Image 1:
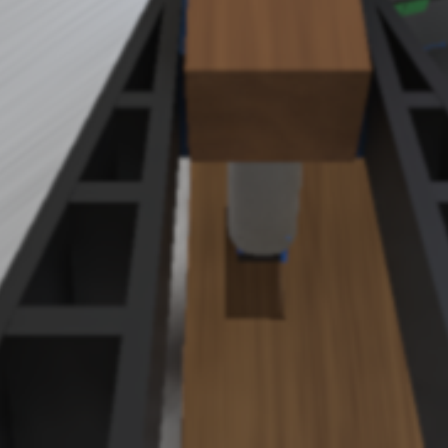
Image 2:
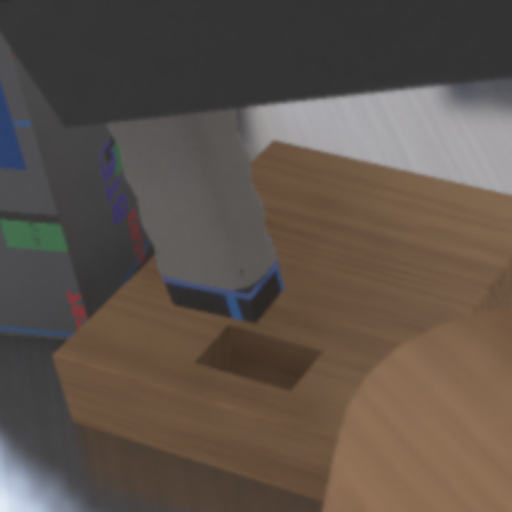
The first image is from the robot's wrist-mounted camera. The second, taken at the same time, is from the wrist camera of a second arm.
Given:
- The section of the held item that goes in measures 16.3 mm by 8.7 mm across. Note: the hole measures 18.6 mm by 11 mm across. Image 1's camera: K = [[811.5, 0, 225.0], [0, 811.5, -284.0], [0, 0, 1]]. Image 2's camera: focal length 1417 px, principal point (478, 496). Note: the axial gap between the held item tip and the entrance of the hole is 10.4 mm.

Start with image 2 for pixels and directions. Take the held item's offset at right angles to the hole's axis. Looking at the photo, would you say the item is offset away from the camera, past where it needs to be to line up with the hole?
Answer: Yes
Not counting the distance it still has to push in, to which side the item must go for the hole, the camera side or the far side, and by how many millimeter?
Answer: To the camera side, 3.0 mm.
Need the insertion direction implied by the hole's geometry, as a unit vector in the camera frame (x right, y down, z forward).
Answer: [0.03, 0.70, 0.71]
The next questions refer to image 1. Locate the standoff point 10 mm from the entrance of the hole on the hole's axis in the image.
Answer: (258, 242)
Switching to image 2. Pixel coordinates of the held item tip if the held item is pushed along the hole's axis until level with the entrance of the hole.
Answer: (238, 348)
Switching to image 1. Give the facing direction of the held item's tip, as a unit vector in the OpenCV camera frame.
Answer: [0.00, 0.82, 0.58]
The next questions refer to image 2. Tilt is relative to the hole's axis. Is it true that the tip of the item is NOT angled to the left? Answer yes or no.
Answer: yes
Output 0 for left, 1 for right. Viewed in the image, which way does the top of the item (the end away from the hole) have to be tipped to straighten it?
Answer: 1
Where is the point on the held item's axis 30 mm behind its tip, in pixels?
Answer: (178, 138)
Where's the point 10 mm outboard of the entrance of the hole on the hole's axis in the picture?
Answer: (250, 308)
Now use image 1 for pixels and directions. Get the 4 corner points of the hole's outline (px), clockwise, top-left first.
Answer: (225, 206), (279, 208), (285, 319), (225, 318)
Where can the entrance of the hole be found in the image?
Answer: (253, 260)
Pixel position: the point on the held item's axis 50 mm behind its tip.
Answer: (268, 64)
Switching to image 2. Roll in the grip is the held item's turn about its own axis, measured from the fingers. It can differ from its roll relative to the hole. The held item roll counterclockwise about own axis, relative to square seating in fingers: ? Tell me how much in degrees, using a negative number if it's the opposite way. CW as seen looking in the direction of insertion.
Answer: 0
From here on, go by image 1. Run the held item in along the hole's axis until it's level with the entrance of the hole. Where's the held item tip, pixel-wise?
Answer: (256, 236)
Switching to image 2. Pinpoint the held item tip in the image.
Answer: (229, 298)
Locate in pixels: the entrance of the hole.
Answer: (259, 356)
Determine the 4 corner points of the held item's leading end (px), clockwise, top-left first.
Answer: (202, 275), (282, 291), (256, 323), (175, 306)
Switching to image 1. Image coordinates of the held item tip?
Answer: (260, 215)
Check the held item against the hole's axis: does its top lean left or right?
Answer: left
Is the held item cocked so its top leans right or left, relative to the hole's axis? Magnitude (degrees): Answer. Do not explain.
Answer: left, 4°
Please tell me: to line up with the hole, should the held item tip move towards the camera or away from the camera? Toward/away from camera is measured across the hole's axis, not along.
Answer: towards
